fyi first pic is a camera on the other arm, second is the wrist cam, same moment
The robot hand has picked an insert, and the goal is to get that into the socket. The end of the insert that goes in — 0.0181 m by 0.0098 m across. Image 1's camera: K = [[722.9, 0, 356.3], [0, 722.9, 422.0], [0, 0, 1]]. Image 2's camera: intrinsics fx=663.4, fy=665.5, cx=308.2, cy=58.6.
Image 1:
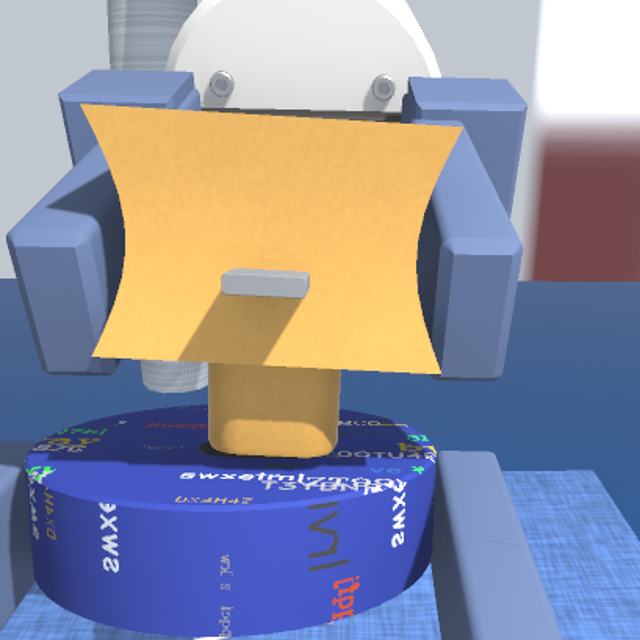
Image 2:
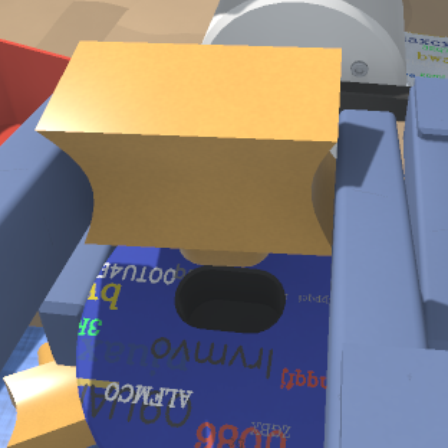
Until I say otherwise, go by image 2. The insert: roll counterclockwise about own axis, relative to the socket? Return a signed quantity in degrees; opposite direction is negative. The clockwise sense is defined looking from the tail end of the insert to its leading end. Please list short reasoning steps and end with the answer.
Across its leading end, its midline runs from (182, 242) to (270, 246)
Matched to the socket, that would run from (183, 241) to (269, 247)
So it's rolled about 2° counterclockwise
Answer: 2
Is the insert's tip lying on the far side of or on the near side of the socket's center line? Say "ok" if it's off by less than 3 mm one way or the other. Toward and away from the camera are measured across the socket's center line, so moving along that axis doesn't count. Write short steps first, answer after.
Image 2: leading end at (226, 244), socket at (230, 298)
Image 1: leading end at (273, 445), socket at (266, 447)
Let g be the gap along the axis, d the offset away from image 2's camera, and s the offset to the right in image 2
s ≈ 0.8 mm
In image 2 it looks 9.7 mm out along the axis: 0.44 g + 0.9 d - 0.01 s = 9.7
In image 1 it looks 0.2 mm out along the axis: 0.97 g - 0.25 d - 0.05 s = 0.2
Solving: g = 2.7 mm, d = 9.5 mm
Answer: far side
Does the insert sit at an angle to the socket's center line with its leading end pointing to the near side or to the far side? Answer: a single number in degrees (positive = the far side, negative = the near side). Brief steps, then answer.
Leading end at (226, 244)
30 mm back along its center line: (207, 139)
If it were straight, that would be at (211, 148)
The difference has a component of 9.5 px to the far side
At about 4.9 px/mm, that's 9.5 / 4.9 = 1.9 mm
Its tail end leans asin(1.9 / 30) = 4° that way, so its leading end points to the near side
Answer: -4
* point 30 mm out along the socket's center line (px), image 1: (264, 247)
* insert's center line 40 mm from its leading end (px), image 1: (280, 142)
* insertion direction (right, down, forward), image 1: [-0.02, 0.98, 0.22]
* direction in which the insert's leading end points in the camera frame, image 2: [0.02, 0.75, 0.66]
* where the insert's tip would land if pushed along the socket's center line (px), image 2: (227, 251)
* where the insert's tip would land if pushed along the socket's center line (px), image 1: (273, 464)
